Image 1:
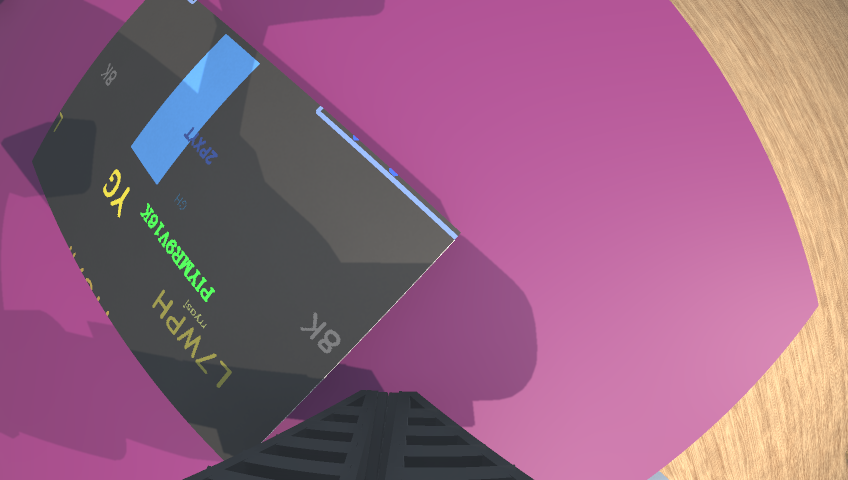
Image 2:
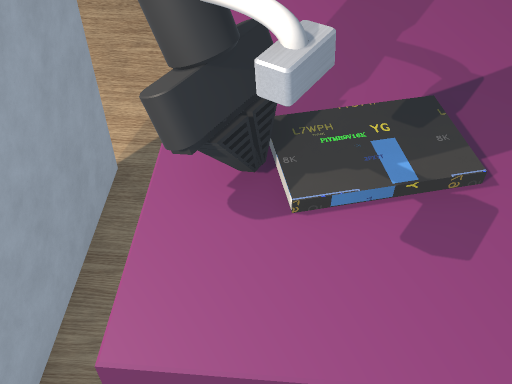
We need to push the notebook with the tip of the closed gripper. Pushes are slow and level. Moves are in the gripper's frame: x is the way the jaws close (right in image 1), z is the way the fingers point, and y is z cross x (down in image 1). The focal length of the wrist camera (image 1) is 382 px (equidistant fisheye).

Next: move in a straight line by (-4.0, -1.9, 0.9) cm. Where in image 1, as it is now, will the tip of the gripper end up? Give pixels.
(237, 322)

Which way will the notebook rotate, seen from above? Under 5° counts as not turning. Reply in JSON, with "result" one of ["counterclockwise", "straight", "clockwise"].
{"result": "clockwise"}
